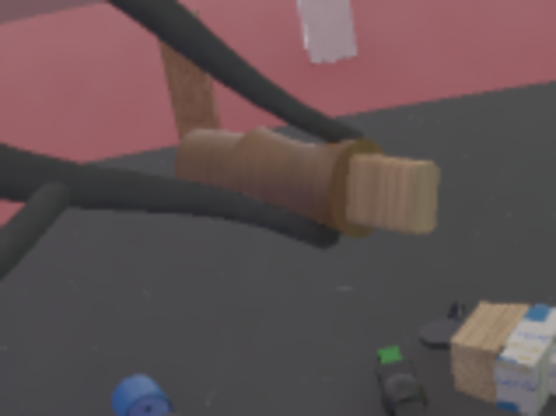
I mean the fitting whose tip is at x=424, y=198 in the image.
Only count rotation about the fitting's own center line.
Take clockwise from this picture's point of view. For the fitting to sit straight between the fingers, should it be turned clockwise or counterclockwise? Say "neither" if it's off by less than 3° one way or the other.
Clockwise
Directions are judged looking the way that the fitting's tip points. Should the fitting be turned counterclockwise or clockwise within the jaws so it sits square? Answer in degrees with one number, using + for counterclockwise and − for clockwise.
20
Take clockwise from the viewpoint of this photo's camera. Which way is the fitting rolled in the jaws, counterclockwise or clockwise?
Counterclockwise
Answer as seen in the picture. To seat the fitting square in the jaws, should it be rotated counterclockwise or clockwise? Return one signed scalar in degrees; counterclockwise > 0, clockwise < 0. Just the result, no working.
-20
